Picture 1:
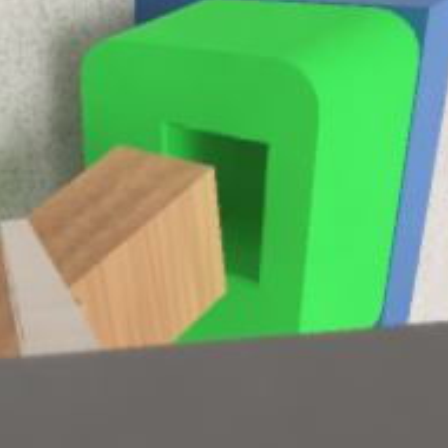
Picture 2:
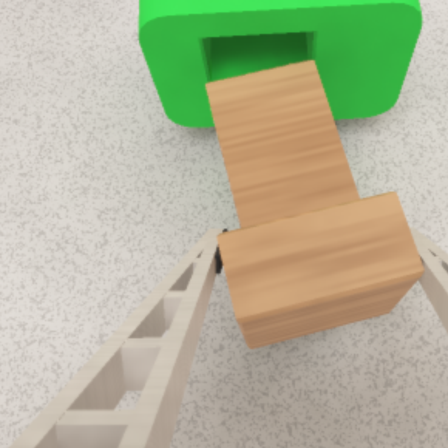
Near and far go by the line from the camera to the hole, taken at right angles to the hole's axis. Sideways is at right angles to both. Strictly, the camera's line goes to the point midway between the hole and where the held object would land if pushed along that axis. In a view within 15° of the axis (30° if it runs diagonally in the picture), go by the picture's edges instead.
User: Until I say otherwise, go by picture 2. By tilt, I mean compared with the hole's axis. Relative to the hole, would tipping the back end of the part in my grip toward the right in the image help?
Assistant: No

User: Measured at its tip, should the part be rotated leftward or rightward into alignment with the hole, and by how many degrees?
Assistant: Rightward, 11°

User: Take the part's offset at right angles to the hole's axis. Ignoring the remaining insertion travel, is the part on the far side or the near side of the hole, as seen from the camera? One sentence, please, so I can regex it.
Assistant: It is on the far side.

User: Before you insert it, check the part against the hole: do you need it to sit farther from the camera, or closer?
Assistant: Closer

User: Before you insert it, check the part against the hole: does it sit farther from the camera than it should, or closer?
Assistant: Farther
